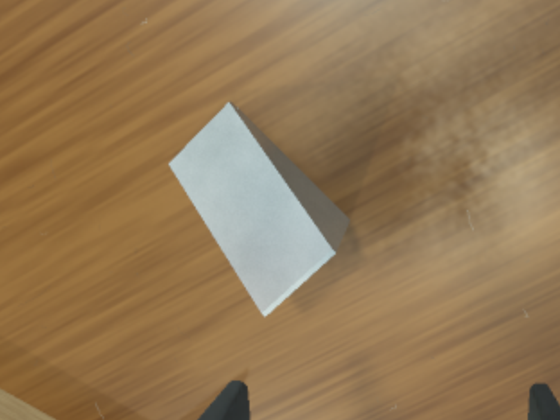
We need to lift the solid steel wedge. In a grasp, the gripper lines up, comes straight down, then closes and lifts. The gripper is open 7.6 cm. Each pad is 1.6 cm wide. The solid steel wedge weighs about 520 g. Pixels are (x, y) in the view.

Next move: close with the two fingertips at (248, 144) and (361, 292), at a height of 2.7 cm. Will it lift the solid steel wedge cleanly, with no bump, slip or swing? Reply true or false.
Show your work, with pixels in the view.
Way in: clear.
The fingers overlap it by 1.4 cm from their tips.
They meet a corner or a slope.
That's too steep for friction to hold.
Answer: false
